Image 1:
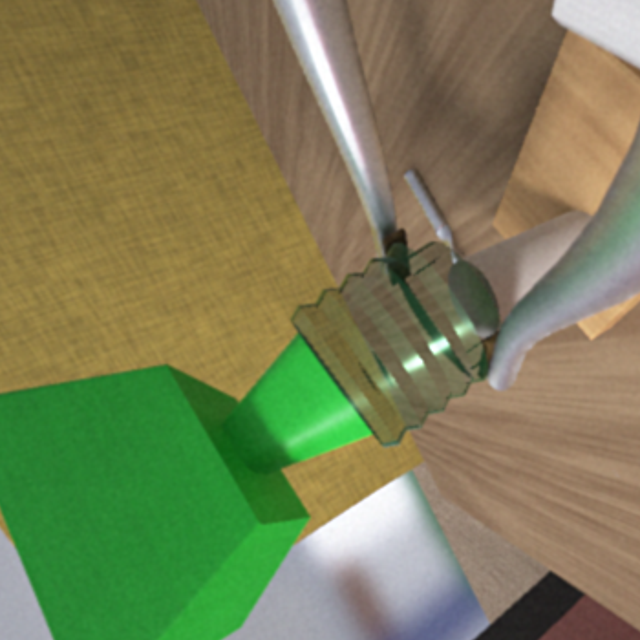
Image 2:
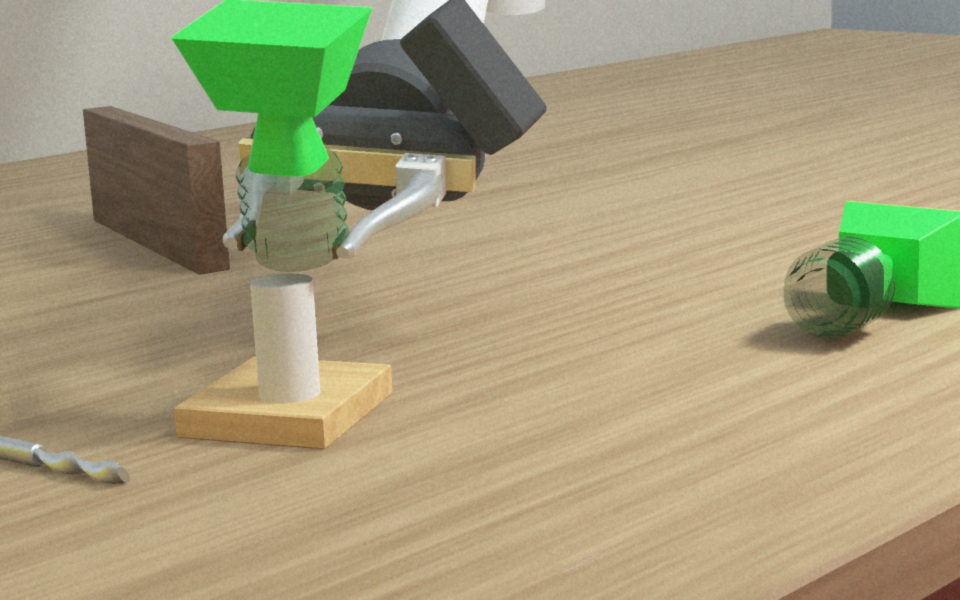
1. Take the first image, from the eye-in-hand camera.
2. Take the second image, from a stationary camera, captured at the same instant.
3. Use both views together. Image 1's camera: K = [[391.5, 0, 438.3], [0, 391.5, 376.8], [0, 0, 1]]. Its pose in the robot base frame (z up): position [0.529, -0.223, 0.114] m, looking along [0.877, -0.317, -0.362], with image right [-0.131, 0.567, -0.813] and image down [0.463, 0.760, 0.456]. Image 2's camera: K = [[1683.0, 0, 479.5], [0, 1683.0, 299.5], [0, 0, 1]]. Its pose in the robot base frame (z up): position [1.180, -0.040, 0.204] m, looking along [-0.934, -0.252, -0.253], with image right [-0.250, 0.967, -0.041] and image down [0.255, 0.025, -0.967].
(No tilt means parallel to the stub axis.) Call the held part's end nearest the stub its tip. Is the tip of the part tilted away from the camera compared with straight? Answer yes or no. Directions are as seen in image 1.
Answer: no

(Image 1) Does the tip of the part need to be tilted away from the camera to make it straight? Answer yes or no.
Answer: yes

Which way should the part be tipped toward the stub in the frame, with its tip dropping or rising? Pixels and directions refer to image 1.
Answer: dropping

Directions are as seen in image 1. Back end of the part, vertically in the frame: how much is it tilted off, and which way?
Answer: 8°, down

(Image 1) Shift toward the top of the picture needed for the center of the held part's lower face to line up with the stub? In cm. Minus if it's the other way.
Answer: -0.14

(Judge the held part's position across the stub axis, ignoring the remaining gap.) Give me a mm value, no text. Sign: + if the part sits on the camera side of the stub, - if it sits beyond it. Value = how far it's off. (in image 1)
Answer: 10.1

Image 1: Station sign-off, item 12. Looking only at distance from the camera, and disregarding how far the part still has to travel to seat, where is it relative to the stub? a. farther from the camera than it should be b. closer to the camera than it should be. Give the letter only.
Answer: b
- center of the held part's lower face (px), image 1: (462, 298)
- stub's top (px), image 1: (472, 300)
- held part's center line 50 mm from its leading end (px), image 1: (289, 418)
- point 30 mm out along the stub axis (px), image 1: (379, 345)
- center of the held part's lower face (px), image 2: (298, 253)
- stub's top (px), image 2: (281, 280)
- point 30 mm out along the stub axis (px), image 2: (275, 201)
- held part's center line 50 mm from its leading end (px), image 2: (284, 128)
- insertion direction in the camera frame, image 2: [0.04, 0.97, 0.25]
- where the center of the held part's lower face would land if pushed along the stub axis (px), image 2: (299, 274)
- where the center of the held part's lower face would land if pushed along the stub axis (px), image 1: (488, 286)

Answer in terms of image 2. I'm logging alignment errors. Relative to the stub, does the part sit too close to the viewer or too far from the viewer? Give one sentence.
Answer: It sits too far from the viewer.

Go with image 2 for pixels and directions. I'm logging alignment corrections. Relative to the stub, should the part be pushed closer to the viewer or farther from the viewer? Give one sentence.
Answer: It should be pushed closer to the viewer.
